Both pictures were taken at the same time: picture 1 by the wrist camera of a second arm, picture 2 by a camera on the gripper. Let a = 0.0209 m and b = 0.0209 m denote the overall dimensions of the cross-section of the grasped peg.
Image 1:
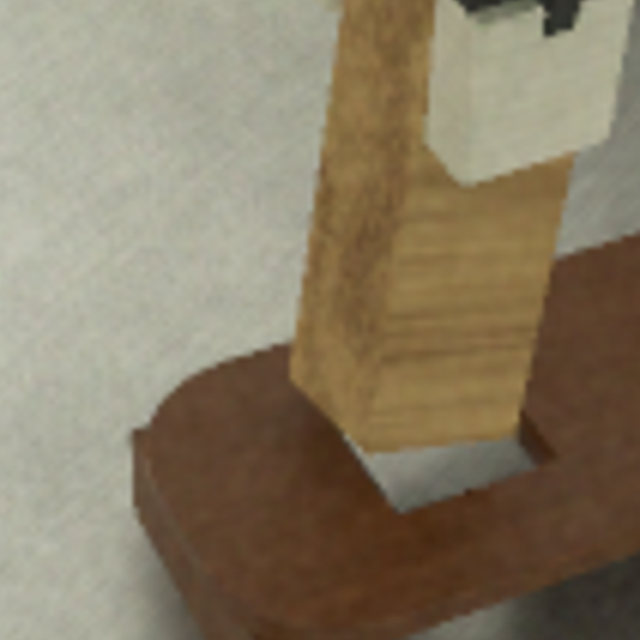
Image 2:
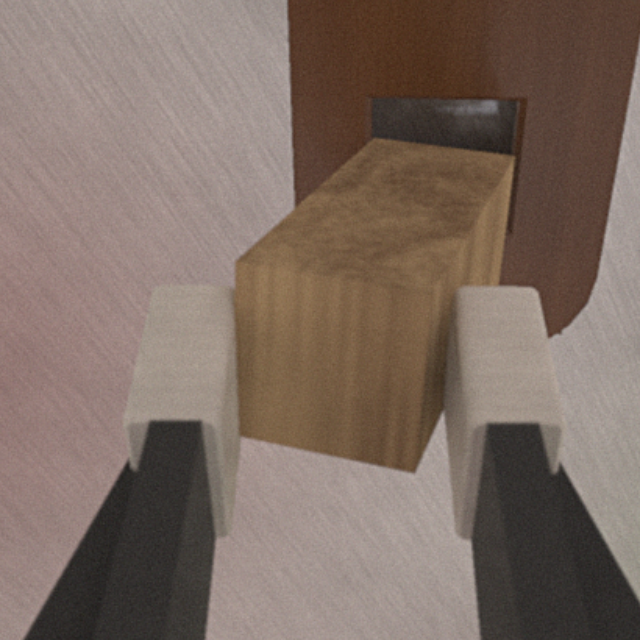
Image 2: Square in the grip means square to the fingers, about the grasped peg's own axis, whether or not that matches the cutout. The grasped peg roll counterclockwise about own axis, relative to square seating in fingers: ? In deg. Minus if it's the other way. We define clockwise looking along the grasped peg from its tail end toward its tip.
-3
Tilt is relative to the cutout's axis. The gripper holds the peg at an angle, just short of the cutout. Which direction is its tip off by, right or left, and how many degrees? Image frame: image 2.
Right, 13 degrees
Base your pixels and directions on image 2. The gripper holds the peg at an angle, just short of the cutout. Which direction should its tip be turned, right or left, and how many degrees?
Left, 13 degrees
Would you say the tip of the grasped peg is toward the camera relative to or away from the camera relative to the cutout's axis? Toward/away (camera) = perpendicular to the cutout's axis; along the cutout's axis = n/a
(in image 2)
away
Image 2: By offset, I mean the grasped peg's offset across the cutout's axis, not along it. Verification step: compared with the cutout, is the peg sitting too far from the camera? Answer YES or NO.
YES
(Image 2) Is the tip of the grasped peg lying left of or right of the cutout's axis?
left
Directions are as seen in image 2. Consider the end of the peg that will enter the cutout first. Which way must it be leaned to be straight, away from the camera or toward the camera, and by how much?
Toward the camera, 15°
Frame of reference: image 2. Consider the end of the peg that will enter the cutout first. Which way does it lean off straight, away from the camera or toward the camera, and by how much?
Away from the camera, 15°
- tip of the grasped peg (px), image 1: (399, 407)
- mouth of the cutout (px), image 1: (434, 426)
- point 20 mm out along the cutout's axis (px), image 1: (449, 308)
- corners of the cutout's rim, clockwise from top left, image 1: (322, 397), (466, 350), (550, 456), (399, 508)
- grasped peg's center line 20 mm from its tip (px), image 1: (426, 258)
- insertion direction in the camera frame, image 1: [0.00, 0.67, 0.75]
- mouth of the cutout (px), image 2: (441, 167)
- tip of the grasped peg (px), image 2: (436, 215)
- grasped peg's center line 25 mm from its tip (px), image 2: (395, 272)
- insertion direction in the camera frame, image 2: [0.07, -0.61, 0.79]
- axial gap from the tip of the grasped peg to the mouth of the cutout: 5 mm
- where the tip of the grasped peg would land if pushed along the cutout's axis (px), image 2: (436, 197)
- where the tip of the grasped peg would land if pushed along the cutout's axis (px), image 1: (396, 435)
